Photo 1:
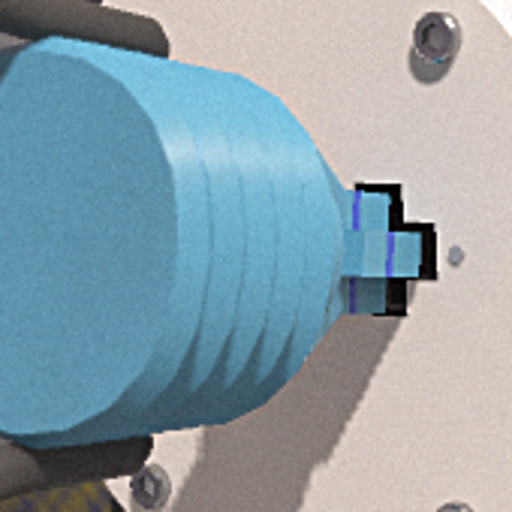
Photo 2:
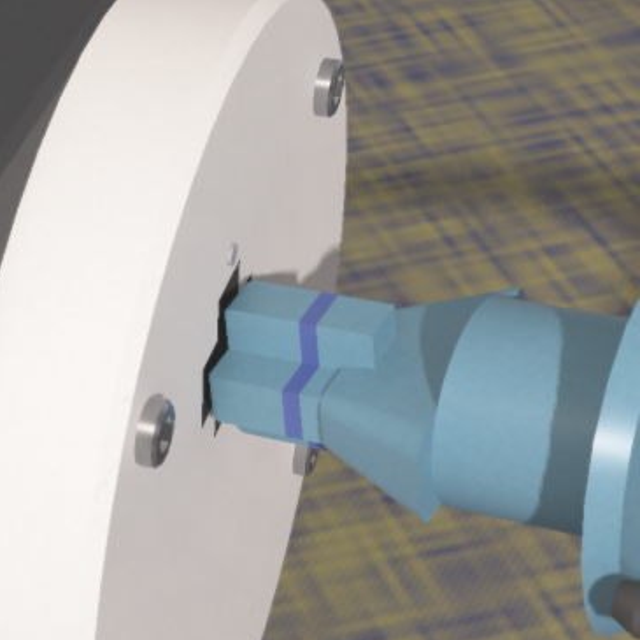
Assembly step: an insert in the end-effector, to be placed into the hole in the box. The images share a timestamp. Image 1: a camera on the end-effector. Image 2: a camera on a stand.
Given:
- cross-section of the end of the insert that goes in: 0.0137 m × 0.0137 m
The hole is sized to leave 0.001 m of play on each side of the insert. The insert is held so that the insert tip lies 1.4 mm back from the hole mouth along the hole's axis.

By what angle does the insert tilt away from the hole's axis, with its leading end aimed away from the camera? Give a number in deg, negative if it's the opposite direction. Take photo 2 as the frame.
11.1

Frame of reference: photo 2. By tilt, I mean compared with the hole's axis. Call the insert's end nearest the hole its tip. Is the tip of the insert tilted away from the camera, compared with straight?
Yes
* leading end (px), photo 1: (369, 253)
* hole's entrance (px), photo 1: (380, 249)
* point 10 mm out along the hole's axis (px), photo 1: (328, 261)
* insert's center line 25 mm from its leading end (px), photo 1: (251, 249)
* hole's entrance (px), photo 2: (226, 349)
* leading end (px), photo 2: (242, 356)
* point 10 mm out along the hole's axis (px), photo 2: (335, 370)
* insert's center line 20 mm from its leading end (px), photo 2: (454, 397)
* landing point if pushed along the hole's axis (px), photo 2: (227, 353)
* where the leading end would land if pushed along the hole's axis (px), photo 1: (376, 251)

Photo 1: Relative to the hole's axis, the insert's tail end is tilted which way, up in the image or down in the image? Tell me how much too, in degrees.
7.0 degrees up

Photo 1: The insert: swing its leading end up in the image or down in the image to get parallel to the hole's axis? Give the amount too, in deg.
7.0 degrees up
